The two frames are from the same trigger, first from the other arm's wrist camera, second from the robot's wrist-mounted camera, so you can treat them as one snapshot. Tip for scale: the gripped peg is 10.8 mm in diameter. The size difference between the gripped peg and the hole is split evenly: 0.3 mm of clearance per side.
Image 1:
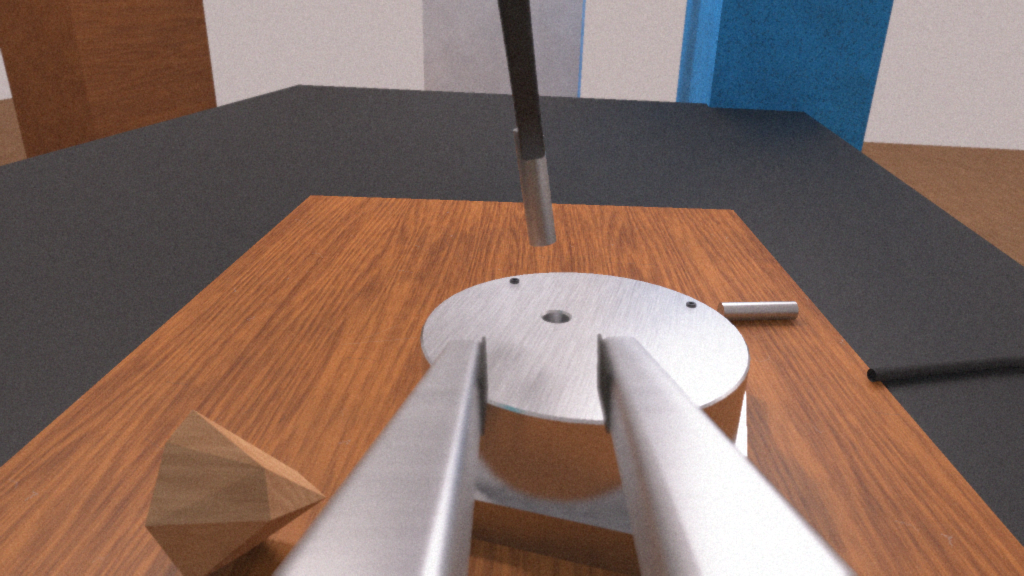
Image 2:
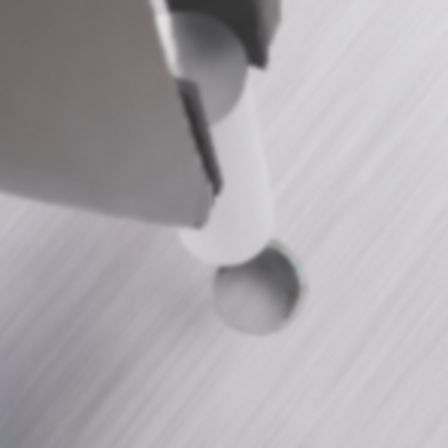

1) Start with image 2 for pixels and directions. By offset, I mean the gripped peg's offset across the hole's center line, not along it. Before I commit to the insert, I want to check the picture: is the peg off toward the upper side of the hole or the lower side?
It's off toward the upper side in the picture.

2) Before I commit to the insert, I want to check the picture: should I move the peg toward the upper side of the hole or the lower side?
Move it toward the lower side in the picture.
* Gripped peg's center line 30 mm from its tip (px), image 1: (532, 166)
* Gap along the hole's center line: 32 mm

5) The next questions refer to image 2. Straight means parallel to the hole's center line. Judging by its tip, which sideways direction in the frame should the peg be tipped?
Left

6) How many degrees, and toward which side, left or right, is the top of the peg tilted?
9 degrees, left
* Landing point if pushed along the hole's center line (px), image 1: (539, 316)
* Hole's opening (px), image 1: (556, 316)
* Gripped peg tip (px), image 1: (542, 241)
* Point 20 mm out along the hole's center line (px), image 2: (273, 256)
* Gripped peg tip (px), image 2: (225, 217)

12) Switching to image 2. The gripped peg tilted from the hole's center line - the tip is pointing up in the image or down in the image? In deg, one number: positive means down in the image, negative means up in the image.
3
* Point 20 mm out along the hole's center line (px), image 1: (558, 271)
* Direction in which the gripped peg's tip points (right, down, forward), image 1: [0.14, 0.91, 0.38]
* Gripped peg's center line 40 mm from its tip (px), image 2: (188, 91)
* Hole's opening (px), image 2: (257, 285)
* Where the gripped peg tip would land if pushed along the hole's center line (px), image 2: (206, 270)

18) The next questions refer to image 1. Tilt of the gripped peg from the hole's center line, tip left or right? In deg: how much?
Right, 9 degrees

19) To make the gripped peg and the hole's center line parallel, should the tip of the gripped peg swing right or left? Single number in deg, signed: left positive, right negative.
9

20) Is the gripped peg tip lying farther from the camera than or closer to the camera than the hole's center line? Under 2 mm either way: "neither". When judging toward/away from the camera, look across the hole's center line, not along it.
neither
